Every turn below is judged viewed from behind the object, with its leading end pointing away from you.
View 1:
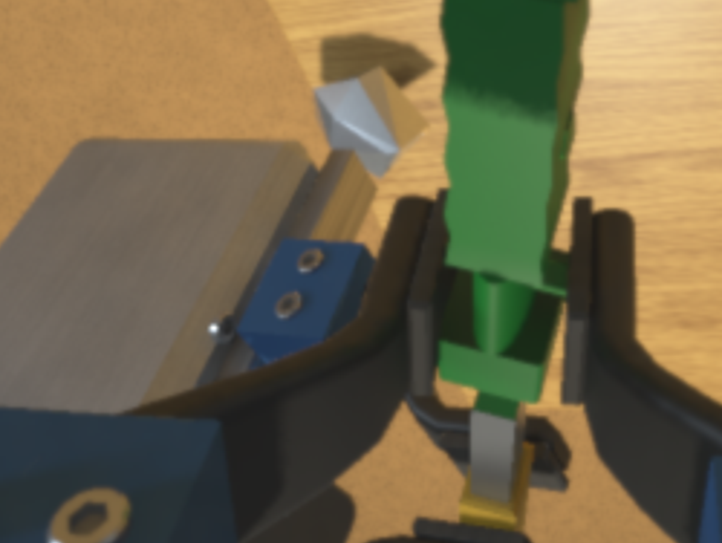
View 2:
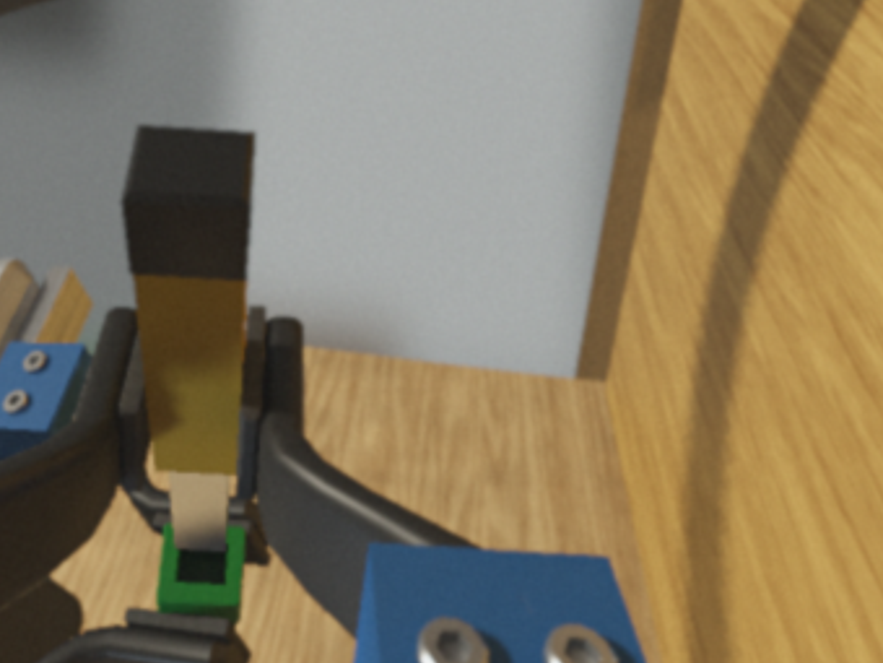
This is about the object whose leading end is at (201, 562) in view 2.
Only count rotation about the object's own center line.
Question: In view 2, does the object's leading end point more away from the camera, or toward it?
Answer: Toward
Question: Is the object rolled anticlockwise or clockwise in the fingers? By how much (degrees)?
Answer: Clockwise, 9.9°
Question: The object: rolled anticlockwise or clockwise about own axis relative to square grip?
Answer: Clockwise
